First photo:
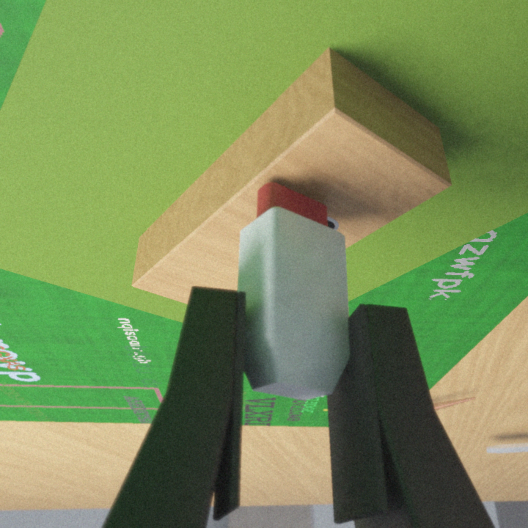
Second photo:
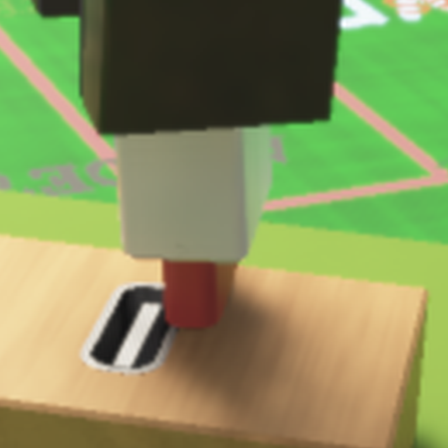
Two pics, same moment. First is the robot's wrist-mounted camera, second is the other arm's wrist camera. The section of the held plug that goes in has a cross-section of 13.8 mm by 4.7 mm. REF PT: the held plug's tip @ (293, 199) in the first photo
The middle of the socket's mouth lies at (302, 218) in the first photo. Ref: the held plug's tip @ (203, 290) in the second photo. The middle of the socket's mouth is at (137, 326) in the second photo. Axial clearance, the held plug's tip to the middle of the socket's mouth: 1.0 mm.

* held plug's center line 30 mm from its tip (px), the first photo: (292, 364)
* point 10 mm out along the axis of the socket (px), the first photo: (303, 262)
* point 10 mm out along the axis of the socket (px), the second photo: (140, 219)
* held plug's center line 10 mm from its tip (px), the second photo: (197, 186)
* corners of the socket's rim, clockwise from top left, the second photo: (127, 283), (187, 291), (149, 372), (84, 363)
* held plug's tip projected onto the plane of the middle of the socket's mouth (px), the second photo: (203, 300)
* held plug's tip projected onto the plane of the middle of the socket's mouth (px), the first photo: (292, 194)

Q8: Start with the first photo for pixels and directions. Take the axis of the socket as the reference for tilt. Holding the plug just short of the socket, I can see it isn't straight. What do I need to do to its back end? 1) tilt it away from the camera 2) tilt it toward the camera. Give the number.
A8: 2

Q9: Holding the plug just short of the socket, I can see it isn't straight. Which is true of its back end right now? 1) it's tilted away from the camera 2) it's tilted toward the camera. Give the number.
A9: 1

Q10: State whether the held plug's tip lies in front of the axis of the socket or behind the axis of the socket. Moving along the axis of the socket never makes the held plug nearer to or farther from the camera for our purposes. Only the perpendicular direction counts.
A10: in front

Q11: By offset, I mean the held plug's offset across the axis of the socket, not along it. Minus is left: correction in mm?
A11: 1.6 mm

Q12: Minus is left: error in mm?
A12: -1.6 mm

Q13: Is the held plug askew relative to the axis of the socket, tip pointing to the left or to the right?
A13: right

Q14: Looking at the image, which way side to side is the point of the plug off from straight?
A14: Right

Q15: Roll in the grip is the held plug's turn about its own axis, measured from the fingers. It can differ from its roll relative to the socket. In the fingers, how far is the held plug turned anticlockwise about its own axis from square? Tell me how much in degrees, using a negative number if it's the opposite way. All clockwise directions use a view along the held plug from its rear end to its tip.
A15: -24

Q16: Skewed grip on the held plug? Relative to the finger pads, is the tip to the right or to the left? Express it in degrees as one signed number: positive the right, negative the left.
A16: 0

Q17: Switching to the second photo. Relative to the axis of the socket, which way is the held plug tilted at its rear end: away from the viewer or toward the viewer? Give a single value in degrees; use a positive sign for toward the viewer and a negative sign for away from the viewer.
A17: +1
